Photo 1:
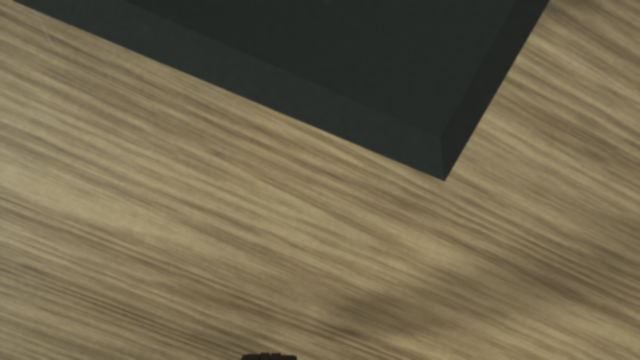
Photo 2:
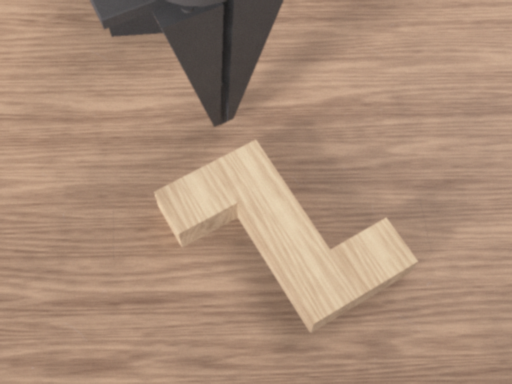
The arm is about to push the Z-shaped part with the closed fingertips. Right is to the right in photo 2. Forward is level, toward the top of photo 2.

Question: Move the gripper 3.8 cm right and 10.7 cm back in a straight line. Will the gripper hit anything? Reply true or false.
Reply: true
